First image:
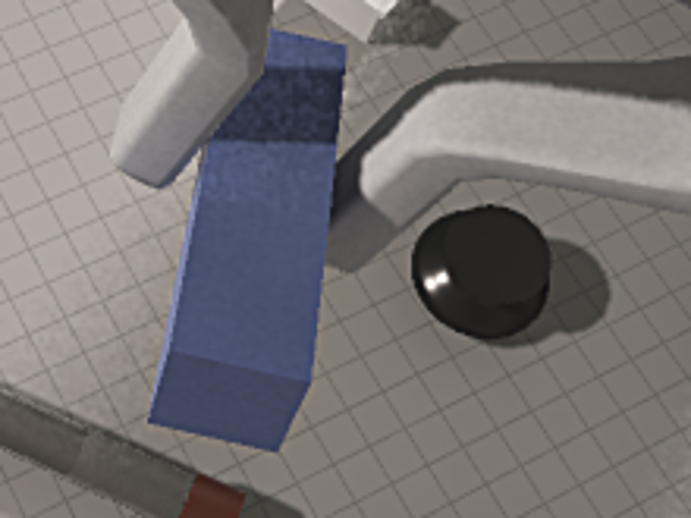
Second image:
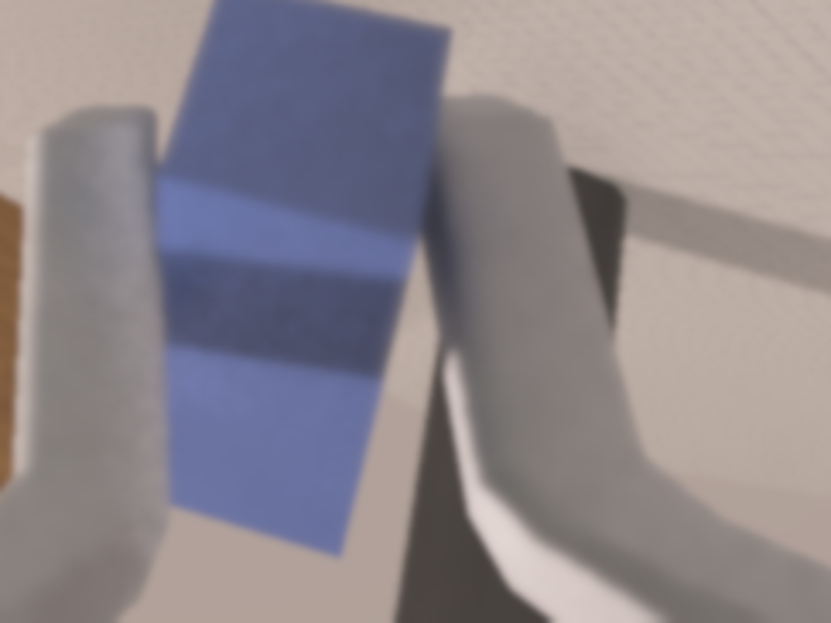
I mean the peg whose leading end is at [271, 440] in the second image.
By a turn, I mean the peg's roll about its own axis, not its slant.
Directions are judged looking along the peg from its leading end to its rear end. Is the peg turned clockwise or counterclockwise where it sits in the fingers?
Counterclockwise
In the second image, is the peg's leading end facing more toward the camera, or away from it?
Away
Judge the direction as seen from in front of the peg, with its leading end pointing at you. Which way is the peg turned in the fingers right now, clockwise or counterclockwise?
Counterclockwise
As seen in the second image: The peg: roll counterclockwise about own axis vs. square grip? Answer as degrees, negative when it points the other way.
-17.9
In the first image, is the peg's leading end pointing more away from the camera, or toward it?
Toward
